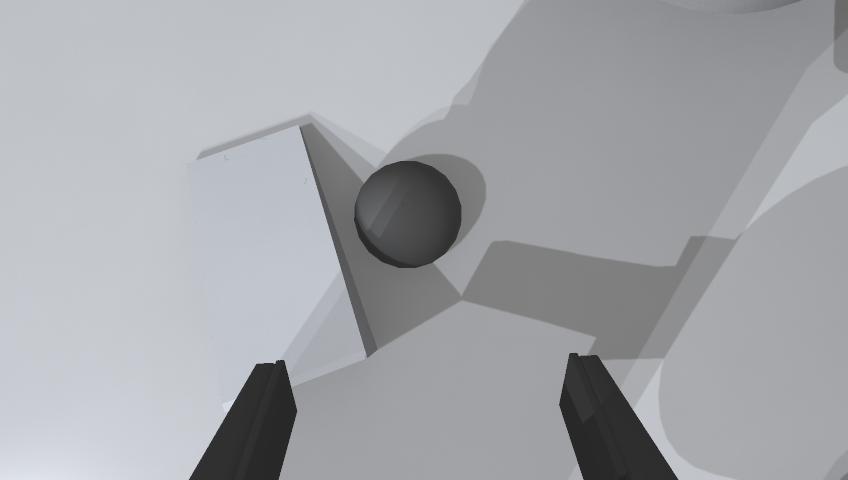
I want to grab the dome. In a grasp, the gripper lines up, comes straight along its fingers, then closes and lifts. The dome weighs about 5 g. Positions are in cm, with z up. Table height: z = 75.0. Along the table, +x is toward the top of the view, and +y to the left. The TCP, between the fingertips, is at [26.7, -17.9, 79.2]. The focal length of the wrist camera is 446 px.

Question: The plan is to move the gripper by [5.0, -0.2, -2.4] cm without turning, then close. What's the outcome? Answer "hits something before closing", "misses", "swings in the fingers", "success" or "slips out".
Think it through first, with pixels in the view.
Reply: Open fingertips: [334, 172] and [533, 168]
Their height above the table: 1.8 cm
Way in: clear.
The fingers overlap it by 0.3 cm from their tips.
They meet a corner or a slope.
That's too steep for friction to hold.
Answer: slips out

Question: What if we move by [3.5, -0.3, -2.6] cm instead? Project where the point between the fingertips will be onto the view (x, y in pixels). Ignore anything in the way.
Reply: [437, 228]

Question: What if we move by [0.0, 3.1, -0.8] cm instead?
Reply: [277, 376]
